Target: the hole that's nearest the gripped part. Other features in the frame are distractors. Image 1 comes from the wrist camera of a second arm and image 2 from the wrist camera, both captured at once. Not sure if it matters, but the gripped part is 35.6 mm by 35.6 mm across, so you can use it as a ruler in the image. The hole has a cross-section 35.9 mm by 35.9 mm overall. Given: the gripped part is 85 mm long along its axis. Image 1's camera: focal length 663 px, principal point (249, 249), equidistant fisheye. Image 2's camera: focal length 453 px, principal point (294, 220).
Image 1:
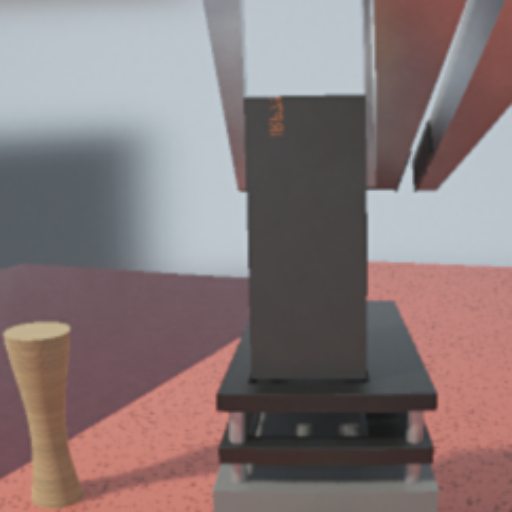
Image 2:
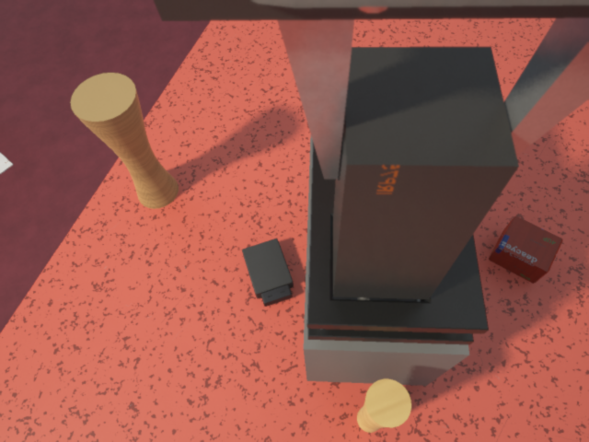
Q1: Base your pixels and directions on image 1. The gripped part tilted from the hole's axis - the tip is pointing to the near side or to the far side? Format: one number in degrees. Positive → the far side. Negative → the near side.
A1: 0
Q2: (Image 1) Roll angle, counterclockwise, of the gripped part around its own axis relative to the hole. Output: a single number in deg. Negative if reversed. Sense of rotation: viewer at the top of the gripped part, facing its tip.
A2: 0
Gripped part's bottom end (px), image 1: (309, 361)
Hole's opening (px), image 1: (309, 364)
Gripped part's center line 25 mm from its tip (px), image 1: (309, 287)
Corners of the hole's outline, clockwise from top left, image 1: (261, 348), (360, 348), (366, 382), (250, 382)
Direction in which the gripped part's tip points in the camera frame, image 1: [0.03, 0.99, 0.14]
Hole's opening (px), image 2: (378, 255)
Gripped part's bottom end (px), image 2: (378, 254)
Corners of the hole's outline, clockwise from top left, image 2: (332, 215), (420, 216), (428, 300), (332, 298)
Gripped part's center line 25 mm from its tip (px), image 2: (387, 225)
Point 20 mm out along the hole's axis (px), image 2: (384, 233)
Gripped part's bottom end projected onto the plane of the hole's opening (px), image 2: (378, 255)
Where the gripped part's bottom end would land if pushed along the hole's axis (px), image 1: (309, 364)
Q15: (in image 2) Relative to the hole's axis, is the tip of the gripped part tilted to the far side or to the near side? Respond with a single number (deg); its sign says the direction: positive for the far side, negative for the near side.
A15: 0
